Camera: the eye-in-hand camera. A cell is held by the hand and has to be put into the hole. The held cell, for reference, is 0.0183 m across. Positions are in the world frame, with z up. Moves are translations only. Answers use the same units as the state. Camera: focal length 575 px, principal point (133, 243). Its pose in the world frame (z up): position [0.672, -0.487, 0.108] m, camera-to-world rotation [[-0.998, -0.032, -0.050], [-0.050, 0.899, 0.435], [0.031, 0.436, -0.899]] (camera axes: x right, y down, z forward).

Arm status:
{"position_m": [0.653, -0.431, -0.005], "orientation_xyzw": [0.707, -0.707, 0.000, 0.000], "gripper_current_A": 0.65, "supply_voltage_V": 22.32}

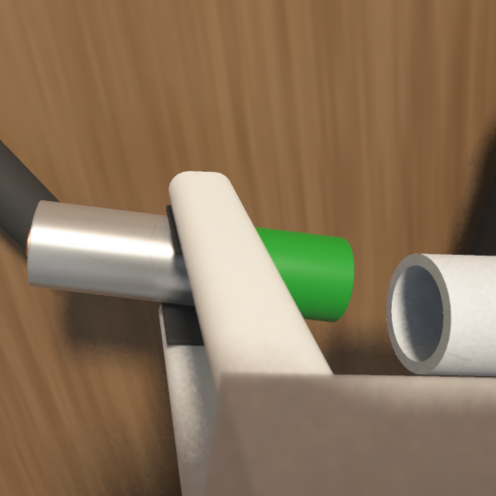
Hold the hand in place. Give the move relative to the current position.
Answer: [0.000, 0.000, 0.000]
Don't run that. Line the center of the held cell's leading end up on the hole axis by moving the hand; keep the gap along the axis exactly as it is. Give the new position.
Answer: [0.653, -0.431, 0.007]
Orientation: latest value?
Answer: [0.707, -0.707, 0.000, 0.000]
